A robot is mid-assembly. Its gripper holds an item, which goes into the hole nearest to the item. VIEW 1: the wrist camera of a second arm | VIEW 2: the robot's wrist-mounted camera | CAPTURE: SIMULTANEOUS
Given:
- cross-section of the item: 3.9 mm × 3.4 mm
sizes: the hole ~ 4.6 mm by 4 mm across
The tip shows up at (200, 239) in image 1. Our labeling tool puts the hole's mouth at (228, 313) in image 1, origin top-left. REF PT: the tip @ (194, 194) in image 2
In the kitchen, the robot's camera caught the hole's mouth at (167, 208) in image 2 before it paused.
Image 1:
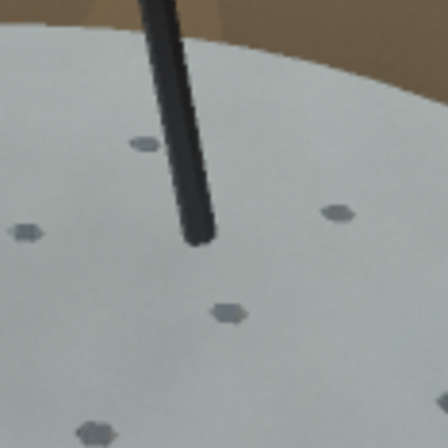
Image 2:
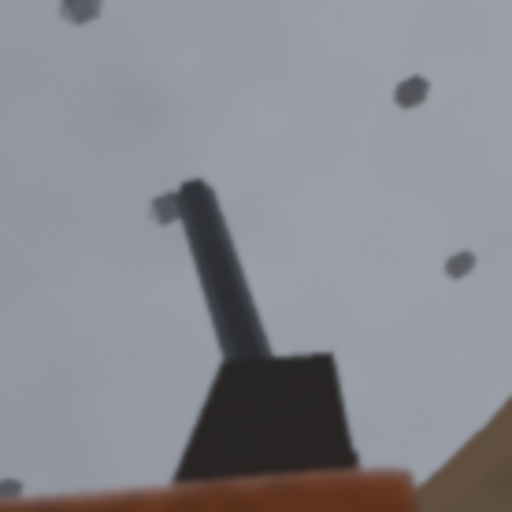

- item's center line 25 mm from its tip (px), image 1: (163, 36)
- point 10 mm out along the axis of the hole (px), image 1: (239, 239)
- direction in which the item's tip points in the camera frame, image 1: [0.21, 0.84, 0.50]
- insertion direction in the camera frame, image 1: [-0.05, 0.81, 0.59]
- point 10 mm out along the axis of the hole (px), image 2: (197, 273)
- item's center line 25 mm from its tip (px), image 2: (239, 330)
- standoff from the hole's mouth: 6 mm
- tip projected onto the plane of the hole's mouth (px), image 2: (175, 156)
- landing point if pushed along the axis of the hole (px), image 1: (194, 284)

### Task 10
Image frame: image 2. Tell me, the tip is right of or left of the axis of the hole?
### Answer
right

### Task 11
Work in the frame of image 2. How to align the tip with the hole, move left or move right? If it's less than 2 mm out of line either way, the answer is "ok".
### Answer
left

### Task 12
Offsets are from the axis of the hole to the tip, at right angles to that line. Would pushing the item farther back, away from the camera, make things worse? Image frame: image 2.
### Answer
No

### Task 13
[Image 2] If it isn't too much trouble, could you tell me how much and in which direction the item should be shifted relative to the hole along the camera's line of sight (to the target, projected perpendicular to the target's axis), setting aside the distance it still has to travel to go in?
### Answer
6 mm away from the camera

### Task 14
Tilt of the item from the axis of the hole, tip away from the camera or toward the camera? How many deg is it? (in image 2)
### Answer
away, 16°

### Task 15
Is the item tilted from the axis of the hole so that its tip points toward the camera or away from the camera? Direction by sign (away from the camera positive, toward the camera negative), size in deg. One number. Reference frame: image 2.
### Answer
16

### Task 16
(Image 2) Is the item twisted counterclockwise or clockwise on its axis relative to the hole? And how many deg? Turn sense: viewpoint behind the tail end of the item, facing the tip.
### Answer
Can't tell exactly from this view: somewhere between 30° clockwise and 2° clockwise. A closer look or another angle would help.

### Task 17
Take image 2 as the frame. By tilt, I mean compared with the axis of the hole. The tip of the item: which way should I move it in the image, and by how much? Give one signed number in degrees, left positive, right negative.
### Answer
4°

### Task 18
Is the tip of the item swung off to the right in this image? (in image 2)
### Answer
Yes.

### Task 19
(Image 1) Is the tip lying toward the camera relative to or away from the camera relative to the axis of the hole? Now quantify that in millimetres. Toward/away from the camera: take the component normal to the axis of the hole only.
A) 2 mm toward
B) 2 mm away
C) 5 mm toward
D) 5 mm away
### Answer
D

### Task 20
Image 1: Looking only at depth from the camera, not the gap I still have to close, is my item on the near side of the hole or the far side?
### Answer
It's on the far side.

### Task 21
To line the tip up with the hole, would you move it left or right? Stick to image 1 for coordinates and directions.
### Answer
right

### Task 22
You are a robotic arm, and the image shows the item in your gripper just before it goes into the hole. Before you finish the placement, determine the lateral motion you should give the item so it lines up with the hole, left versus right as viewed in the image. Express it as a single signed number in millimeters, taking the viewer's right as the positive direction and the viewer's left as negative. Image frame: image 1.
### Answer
+4 mm

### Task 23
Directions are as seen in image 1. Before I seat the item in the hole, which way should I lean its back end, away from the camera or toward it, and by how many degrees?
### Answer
Toward the camera, by 2 degrees.

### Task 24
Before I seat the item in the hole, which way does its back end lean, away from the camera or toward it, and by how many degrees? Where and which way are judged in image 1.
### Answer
Away from the camera, by 2 degrees.
